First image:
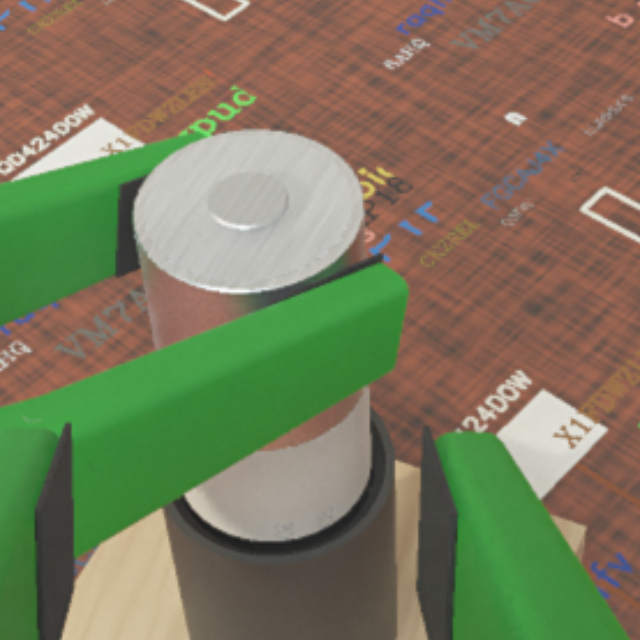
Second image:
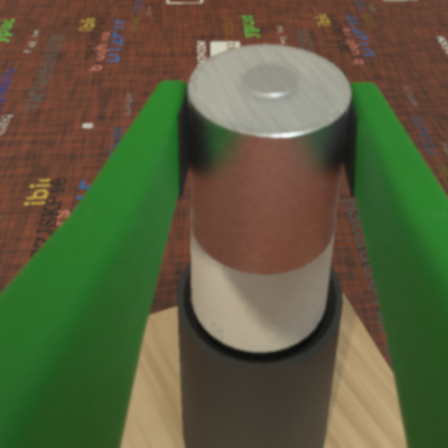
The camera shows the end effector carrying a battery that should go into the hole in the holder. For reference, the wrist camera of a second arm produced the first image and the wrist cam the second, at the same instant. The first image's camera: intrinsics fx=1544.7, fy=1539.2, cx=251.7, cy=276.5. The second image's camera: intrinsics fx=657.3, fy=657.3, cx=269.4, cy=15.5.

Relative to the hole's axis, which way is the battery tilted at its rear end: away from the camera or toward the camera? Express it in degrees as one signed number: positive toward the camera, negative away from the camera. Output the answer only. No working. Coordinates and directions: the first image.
0
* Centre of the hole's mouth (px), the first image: (275,462)
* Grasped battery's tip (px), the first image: (274,460)
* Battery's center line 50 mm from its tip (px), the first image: (253,258)
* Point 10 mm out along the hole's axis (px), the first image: (271,426)
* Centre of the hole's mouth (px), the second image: (260,292)
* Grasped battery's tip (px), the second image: (259,291)
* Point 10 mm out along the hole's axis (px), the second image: (261,263)
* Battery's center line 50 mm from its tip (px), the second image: (267,127)
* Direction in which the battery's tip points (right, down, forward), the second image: [-0.04, 0.88, 0.46]
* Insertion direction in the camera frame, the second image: [-0.04, 0.88, 0.47]
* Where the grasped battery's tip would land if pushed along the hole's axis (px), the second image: (259,292)
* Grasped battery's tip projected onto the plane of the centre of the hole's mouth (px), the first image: (274,461)
